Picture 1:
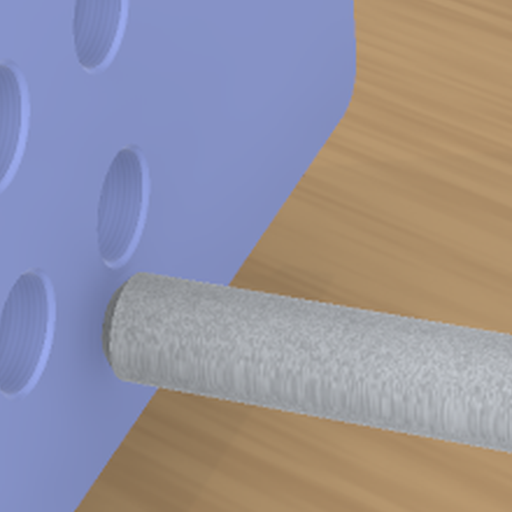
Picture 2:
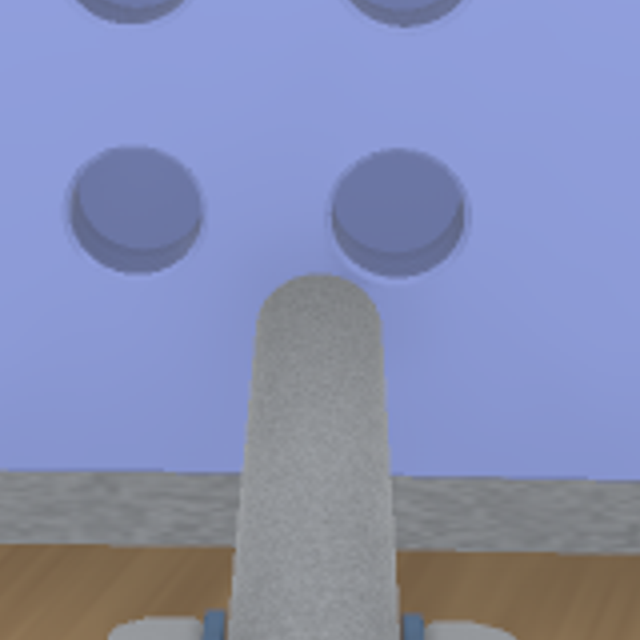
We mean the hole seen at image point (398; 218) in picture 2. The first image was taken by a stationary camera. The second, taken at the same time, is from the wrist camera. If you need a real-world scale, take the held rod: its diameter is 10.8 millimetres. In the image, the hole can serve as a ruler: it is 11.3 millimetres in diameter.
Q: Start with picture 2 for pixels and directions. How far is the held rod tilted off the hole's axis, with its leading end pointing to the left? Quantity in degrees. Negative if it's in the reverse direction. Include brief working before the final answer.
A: Leading end at [318, 324]
30 mm back along its center line: [316, 491]
If it were straight, that would be at [316, 491]
The difference has a component of 0.0 px to the right
At about 14.04 px/mm, that's 0.0 / 14.04 = 0.0 mm
Its tail end leans asin(0.0 / 30) = 0° that way
=> 0
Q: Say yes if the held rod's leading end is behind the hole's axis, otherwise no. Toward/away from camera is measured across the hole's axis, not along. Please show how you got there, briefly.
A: Picture 2: leading end at [318, 324], hole at [398, 218]
Picture 1: leading end at [117, 323], hole at [123, 206]
Let g be the gap along the axis, d the offset away from picture 2's camera, and s the offset to the right in picture 2
s ≈ -7.0 mm
In picture 2 it looks 8.4 mm out along the axis: 0.34 g + 0.94 d + 0.06 s = 8.4
In picture 1 it looks 1.3 mm out along the axis: 0.92 g + 0.25 d + 0.3 s = 1.3
Solving: g = 1.3 mm, d = 8.9 mm
=> yes
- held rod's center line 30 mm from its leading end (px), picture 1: [407, 375]
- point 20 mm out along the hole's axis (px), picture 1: [313, 237]
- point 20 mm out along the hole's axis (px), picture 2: [407, 310]
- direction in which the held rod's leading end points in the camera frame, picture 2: [0.03, -0.53, 0.85]
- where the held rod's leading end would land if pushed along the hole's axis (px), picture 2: [319, 318]
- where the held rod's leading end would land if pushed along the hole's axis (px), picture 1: [105, 321]
